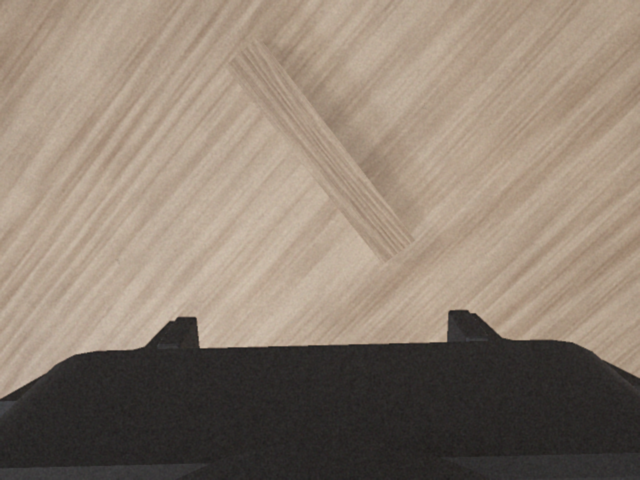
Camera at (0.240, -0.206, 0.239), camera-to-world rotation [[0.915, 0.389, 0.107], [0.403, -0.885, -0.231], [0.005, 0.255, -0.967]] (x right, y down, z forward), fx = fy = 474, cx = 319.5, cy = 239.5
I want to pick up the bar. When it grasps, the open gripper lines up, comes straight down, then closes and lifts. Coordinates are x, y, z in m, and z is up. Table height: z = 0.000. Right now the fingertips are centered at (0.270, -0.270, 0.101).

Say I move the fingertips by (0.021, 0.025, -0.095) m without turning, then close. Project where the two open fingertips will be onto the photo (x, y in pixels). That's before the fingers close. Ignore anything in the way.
(300, 233) and (456, 229)

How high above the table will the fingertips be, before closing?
0.006 m

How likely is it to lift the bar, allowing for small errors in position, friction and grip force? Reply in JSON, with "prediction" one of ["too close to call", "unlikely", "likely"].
{"prediction": "likely"}
